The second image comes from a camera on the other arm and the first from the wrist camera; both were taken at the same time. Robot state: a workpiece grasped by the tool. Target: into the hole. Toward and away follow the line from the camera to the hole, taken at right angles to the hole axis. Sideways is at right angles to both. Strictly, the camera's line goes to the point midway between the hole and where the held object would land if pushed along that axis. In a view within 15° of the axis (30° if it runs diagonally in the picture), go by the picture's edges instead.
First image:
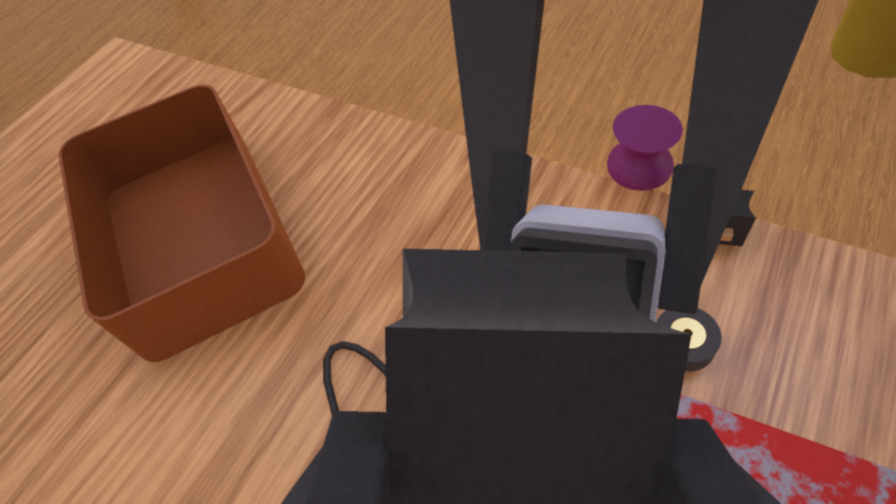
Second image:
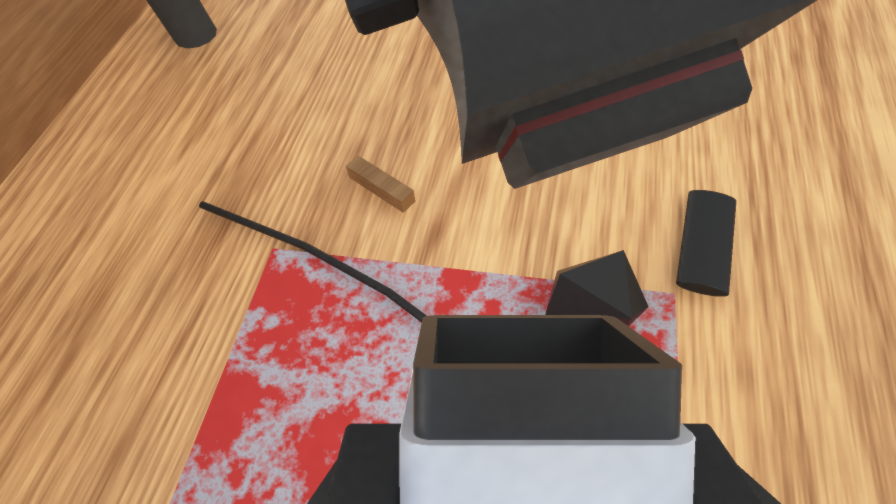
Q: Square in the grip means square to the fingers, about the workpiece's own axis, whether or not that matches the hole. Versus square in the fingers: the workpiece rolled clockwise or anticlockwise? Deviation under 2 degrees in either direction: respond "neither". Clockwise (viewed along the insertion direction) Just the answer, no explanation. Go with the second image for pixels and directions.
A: neither
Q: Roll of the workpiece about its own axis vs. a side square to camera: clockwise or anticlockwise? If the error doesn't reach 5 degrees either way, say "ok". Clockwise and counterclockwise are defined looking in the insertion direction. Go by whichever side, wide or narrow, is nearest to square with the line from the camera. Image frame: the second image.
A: anticlockwise
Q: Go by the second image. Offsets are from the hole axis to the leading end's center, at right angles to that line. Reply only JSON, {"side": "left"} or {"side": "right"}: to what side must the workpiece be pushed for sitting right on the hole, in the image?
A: {"side": "left"}
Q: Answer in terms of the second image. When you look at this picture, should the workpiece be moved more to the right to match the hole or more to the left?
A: left
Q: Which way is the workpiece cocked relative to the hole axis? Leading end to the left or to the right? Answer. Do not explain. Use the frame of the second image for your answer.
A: right
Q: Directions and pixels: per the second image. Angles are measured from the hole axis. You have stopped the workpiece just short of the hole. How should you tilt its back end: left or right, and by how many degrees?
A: Right, 19°
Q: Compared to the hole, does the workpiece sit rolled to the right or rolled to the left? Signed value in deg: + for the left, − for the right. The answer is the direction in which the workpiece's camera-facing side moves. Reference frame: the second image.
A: 0
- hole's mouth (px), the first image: (575, 310)
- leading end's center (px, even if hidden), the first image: (503, 344)
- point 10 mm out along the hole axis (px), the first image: (569, 329)
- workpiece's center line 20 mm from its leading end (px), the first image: (515, 414)
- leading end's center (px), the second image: (612, 152)
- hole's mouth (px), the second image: (531, 337)
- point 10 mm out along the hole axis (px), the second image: (532, 258)
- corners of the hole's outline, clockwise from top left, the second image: (437, 318), (602, 318), (660, 363), (433, 363)
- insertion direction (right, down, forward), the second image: [0.00, 1.00, 0.09]
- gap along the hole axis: 22.9 mm
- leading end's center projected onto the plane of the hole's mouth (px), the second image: (608, 338)
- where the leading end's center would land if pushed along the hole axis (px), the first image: (529, 299)
